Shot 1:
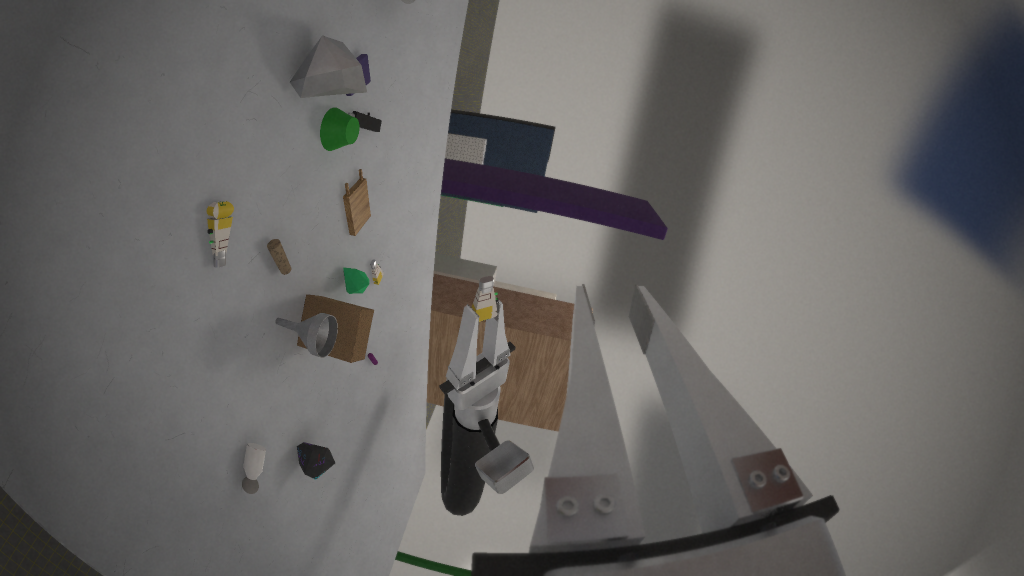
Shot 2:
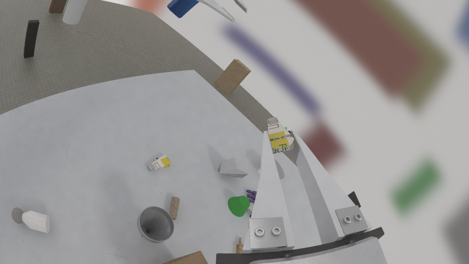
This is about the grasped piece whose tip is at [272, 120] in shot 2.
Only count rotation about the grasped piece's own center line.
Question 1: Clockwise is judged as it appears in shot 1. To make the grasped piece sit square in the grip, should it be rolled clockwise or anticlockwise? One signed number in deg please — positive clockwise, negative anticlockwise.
-16

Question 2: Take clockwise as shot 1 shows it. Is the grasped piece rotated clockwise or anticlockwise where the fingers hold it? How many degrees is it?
16 deg clockwise
